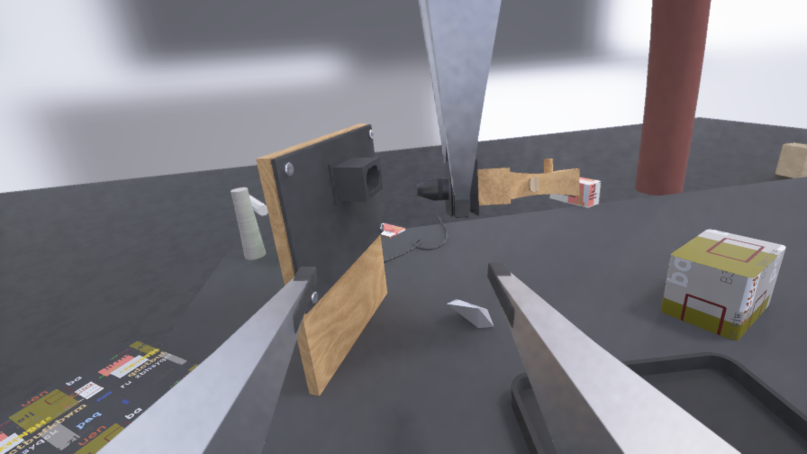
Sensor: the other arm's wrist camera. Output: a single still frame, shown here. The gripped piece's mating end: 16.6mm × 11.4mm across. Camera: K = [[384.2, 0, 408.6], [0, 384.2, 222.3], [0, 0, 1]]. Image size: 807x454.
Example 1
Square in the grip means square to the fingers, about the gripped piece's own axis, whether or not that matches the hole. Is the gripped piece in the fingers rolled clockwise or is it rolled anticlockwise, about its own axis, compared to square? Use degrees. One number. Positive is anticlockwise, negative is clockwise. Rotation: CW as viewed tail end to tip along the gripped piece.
-16

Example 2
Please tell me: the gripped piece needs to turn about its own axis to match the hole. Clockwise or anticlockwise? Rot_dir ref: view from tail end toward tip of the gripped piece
Anticlockwise

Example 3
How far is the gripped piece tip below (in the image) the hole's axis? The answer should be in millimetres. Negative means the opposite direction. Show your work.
Tip at (417,190), hole at (373,178)
Gap along the axis ≈ 23.8 mm
Pushed straight in, it lands at (374,189)
Its miss has a component of 11.3 px toward the bottom of the picture
Scale that way ≈ 1.89 px/mm
Offset = 11.3 / 1.89 = 6.0 mm
So: 6.0

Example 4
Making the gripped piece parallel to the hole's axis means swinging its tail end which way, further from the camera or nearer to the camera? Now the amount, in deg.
17 deg nearer

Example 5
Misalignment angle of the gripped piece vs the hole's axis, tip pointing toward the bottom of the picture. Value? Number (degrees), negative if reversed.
3
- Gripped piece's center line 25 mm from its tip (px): (466,187)
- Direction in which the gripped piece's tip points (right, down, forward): [-1.00, 0.05, 0.02]
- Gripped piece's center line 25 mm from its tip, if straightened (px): (465,190)
